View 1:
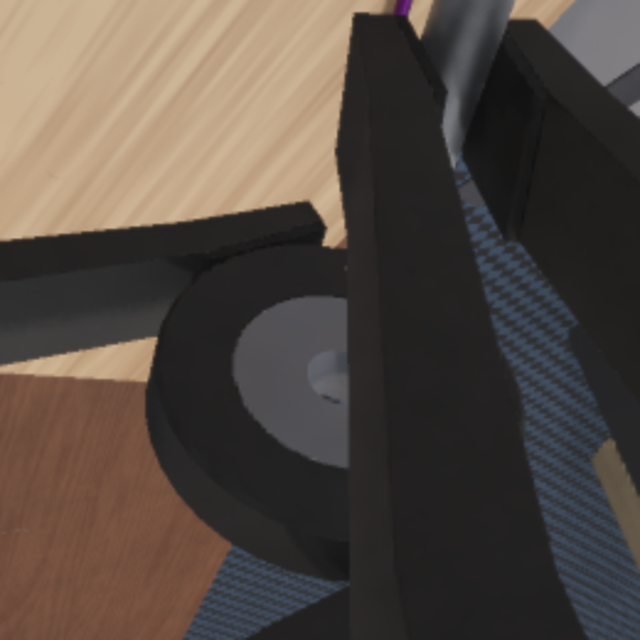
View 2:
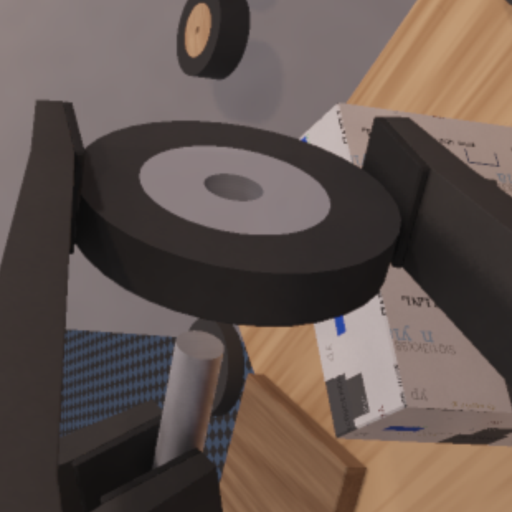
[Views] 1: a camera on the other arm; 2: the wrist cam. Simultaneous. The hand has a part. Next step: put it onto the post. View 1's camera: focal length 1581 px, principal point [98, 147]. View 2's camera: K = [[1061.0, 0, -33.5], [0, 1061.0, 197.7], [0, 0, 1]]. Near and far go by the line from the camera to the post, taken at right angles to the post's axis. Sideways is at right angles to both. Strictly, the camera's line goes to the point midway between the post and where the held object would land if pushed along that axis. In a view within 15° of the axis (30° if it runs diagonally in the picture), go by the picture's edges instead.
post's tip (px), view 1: [378, 273]
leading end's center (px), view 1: [341, 377]
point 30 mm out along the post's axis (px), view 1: [324, 429]
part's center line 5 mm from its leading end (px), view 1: [332, 402]
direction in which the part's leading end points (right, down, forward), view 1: [0.12, -0.73, -0.68]
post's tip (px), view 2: [199, 344]
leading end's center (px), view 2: [223, 239]
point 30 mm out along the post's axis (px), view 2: [232, 180]
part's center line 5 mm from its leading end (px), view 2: [228, 210]
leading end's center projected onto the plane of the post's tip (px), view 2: [202, 344]
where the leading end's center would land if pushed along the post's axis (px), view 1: [378, 271]
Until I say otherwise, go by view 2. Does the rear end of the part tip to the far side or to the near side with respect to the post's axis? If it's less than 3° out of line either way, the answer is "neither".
neither
